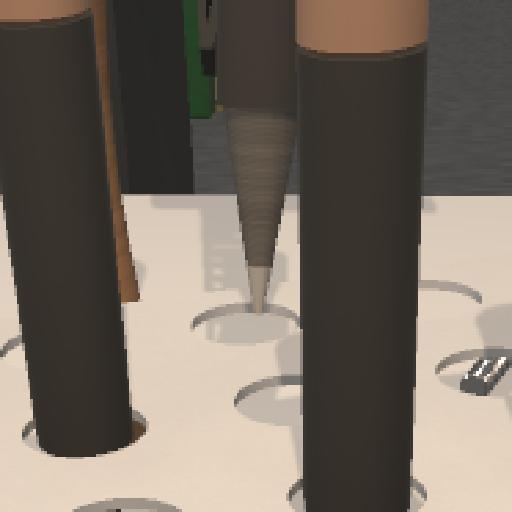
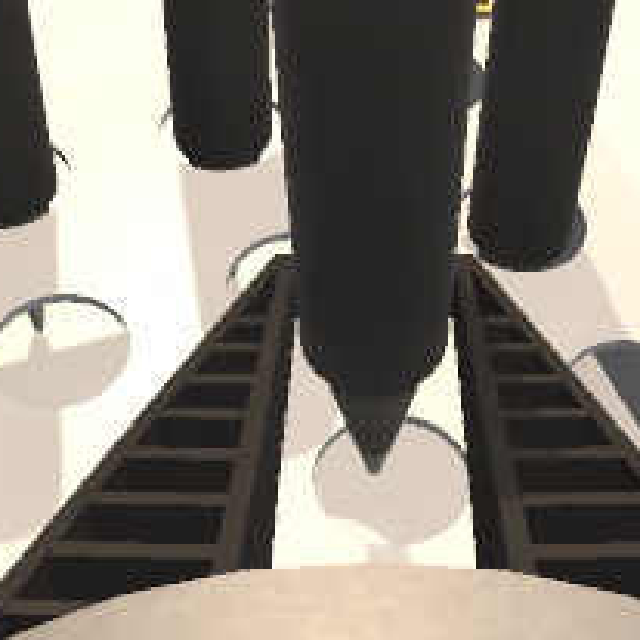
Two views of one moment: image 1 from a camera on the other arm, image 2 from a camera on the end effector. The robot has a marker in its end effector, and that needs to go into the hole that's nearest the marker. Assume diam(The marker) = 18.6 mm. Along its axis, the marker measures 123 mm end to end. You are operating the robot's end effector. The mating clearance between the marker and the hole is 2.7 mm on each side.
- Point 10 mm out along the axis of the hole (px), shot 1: (243, 276)
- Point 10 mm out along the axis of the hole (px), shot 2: (395, 439)
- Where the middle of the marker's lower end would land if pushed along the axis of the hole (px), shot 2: (373, 477)
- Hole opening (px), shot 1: (245, 323)
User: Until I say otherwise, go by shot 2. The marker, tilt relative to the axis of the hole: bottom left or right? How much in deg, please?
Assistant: 1° right
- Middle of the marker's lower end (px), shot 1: (258, 313)
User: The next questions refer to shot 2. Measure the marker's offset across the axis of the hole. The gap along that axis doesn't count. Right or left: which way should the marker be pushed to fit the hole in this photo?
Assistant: It should be pushed to the right.
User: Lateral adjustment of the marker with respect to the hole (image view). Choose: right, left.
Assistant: Right
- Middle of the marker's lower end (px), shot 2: (374, 469)
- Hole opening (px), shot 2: (392, 477)
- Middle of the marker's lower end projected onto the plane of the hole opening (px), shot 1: (258, 323)
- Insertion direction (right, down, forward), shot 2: [-0.03, 0.67, 0.74]
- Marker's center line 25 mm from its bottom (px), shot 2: (374, 389)
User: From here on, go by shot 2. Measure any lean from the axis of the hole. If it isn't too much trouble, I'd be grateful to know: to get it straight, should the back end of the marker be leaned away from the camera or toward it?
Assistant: Away
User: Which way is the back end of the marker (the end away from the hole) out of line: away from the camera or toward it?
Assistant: Toward it
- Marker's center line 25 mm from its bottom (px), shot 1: (260, 187)
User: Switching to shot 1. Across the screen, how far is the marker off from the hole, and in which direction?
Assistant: 3 mm to the right
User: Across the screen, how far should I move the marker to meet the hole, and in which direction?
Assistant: 3 mm to the left
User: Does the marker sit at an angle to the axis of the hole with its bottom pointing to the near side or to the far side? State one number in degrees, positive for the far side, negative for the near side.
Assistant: -8
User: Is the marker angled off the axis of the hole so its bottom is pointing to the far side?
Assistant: No
